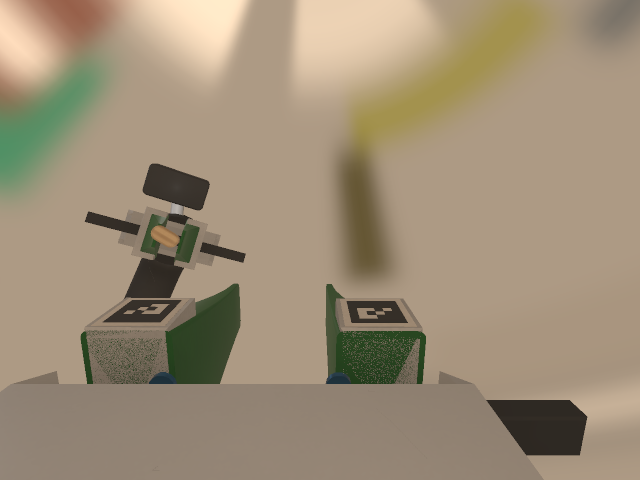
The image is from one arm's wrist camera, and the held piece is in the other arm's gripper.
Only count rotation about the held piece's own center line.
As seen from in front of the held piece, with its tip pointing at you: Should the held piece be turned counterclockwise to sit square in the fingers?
yes

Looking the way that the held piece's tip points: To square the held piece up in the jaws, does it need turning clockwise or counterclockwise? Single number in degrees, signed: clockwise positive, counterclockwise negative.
17
